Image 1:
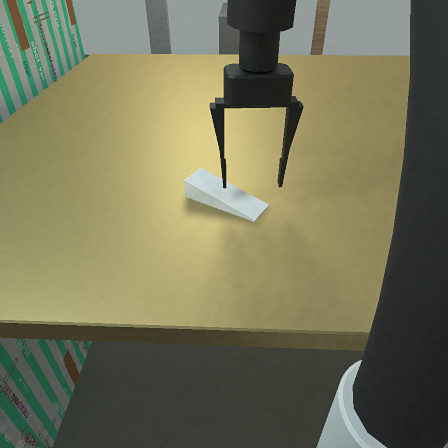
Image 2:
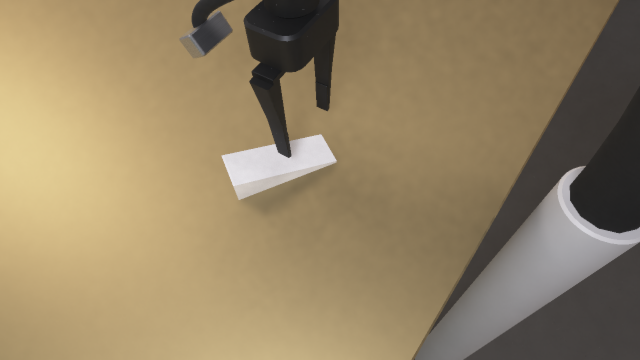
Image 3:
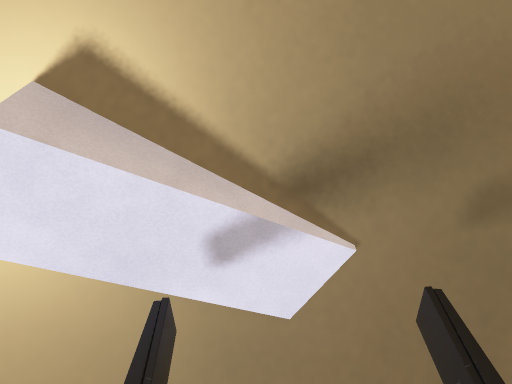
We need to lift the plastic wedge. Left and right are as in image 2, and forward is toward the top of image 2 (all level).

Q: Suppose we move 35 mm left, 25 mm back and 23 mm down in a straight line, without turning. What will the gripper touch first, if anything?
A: The plastic wedge
